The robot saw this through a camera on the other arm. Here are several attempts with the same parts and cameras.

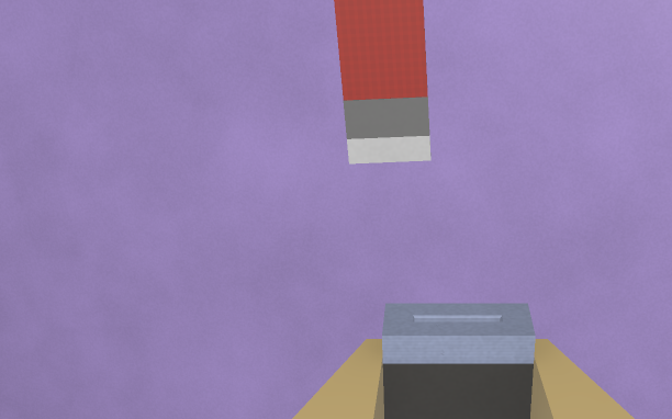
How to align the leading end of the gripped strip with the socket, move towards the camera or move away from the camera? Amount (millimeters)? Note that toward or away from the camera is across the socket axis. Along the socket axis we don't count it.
towards, 10.6 mm
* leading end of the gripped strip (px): x=390, y=161
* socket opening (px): x=457, y=318

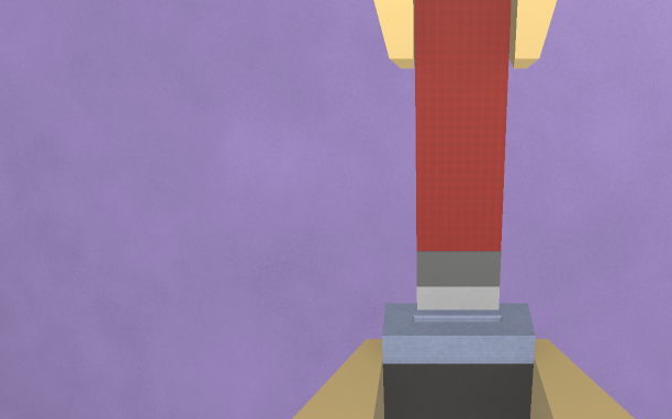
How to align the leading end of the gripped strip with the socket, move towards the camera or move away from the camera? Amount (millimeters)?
0.0 mm
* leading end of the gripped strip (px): x=457, y=308
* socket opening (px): x=457, y=318

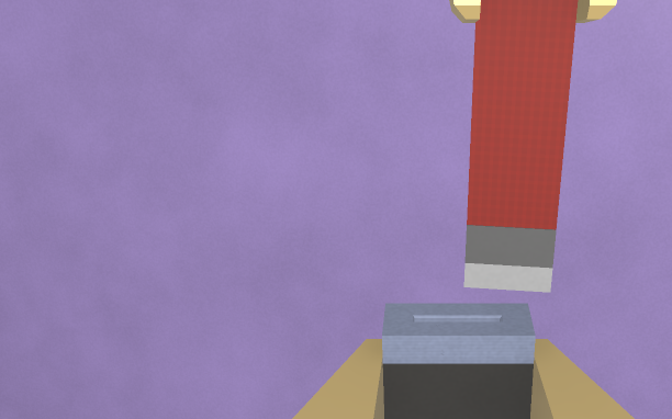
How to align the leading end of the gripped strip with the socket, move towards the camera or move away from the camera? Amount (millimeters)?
away, 4.6 mm
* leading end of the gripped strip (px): x=507, y=288
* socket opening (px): x=457, y=318

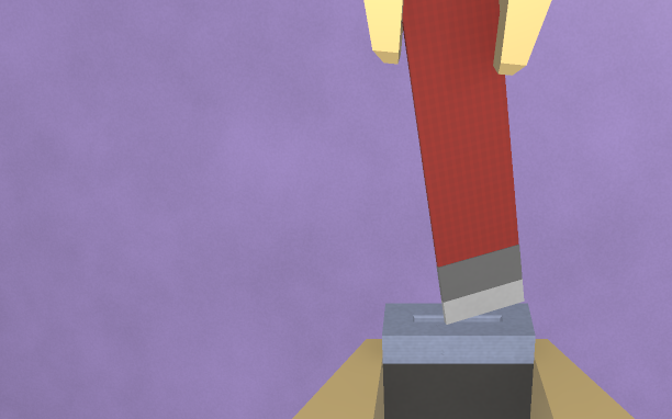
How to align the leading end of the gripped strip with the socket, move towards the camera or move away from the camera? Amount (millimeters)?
away, 3.8 mm
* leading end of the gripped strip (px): x=484, y=311
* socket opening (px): x=457, y=318

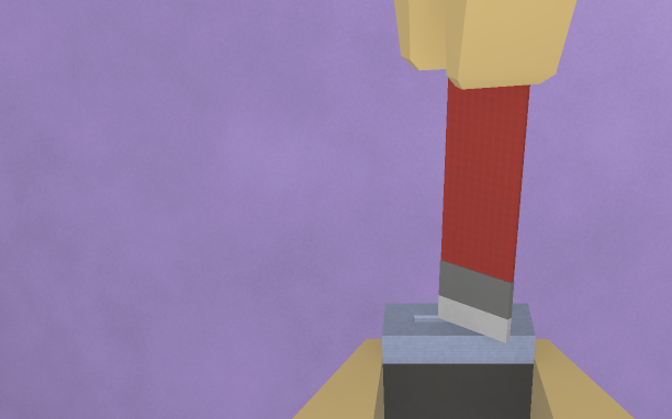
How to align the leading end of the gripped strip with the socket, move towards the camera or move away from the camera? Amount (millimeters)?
away, 4.2 mm
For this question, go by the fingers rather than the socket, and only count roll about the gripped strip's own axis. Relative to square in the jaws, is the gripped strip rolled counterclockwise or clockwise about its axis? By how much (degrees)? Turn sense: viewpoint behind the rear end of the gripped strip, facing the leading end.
counterclockwise, 27°
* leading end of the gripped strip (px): x=472, y=329
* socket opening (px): x=457, y=318

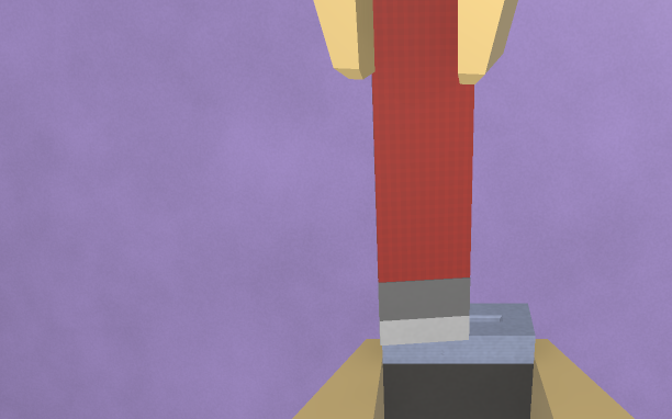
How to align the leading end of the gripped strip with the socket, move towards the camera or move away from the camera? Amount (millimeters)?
away, 12.7 mm
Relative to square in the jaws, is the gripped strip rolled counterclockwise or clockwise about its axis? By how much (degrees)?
counterclockwise, 21°
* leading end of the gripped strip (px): x=424, y=341
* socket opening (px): x=457, y=318

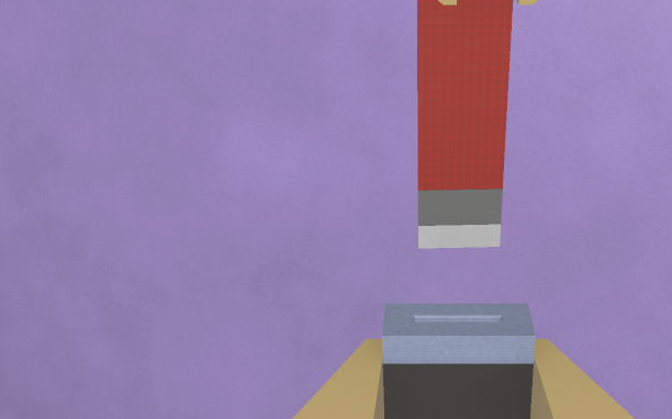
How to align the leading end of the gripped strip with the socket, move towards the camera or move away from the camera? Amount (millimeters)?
towards, 4.9 mm
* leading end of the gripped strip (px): x=458, y=246
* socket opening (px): x=457, y=318

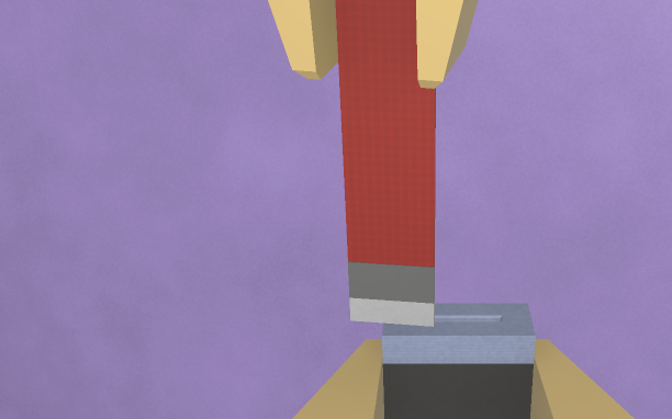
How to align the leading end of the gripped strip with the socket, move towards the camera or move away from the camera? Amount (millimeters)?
away, 4.9 mm
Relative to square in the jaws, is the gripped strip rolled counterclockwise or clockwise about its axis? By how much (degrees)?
counterclockwise, 5°
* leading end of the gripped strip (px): x=392, y=322
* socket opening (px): x=457, y=318
